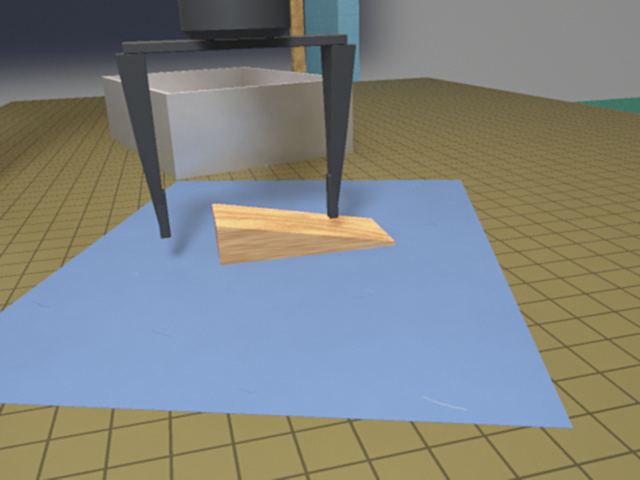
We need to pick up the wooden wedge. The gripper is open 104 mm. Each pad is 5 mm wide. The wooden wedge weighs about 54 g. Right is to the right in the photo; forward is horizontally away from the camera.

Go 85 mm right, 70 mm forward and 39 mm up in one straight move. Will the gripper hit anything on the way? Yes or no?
No
